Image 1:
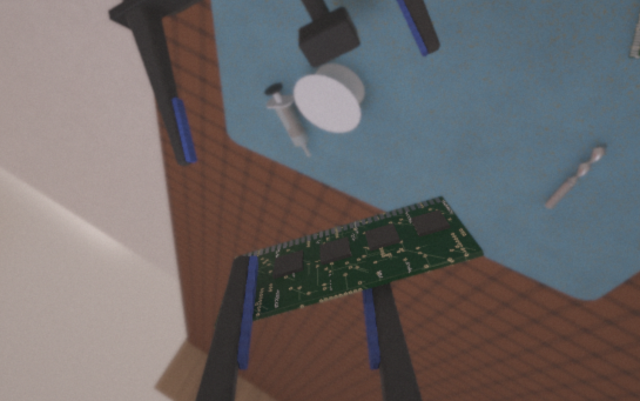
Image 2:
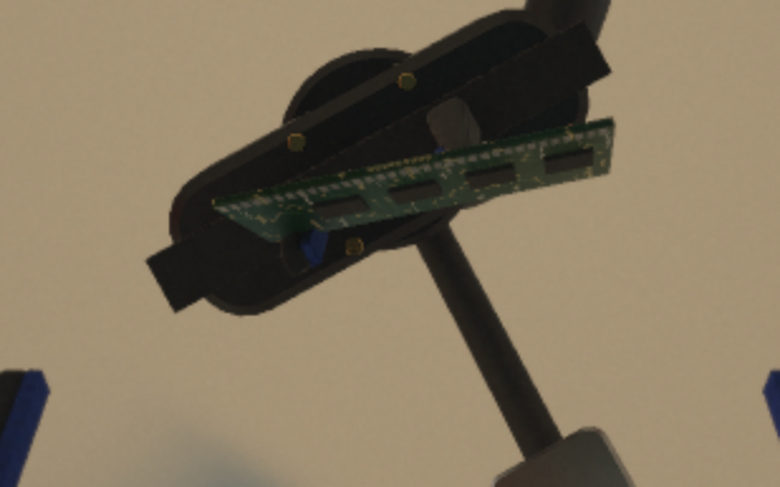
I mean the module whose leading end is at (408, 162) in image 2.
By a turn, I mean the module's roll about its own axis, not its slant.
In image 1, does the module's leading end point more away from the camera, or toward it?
away
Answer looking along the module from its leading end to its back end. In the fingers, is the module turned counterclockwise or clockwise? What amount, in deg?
clockwise, 18°
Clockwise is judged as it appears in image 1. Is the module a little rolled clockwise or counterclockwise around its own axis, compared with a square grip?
counterclockwise
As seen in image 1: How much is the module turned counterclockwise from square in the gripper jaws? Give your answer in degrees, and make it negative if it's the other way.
18
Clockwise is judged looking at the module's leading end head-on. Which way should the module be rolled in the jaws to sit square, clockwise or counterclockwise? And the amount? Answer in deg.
counterclockwise, 18°
